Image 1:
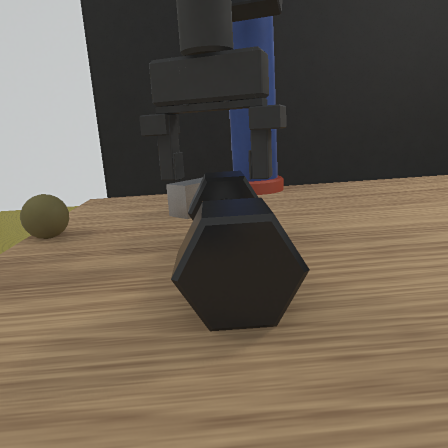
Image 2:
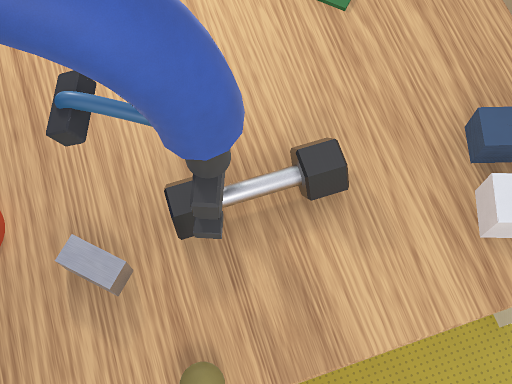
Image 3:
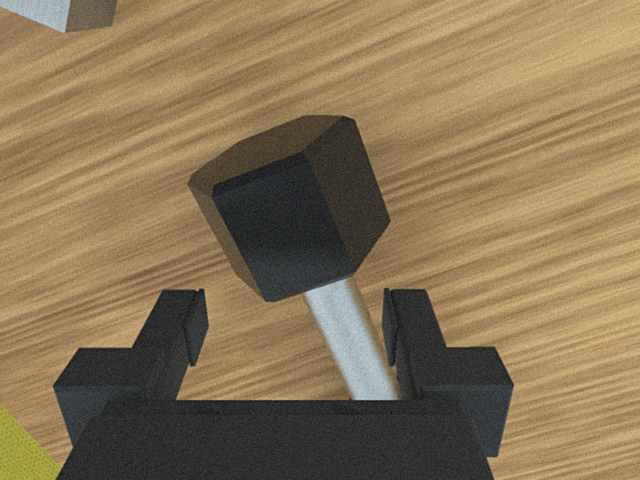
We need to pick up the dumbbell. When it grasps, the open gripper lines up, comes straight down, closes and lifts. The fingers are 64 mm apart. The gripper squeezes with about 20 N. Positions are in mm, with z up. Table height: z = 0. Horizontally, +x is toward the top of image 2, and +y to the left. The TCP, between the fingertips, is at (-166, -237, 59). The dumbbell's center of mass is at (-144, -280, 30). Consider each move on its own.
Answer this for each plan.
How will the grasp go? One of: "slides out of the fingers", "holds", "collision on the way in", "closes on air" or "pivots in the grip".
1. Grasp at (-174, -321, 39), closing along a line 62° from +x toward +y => collision on the way in
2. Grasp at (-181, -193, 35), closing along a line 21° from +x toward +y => collision on the way in
